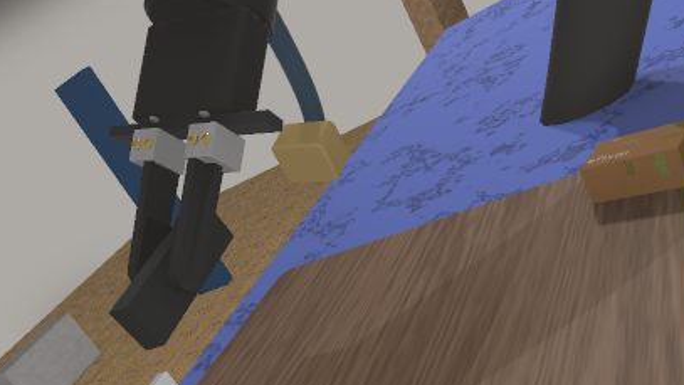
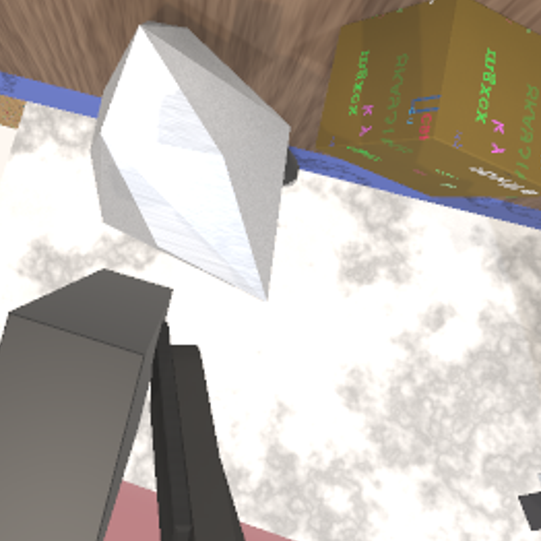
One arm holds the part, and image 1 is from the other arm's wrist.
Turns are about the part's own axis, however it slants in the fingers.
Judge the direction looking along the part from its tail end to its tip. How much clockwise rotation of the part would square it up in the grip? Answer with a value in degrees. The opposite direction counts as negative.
-16
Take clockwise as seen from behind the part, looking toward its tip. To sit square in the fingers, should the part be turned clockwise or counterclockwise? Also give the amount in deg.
16° counterclockwise
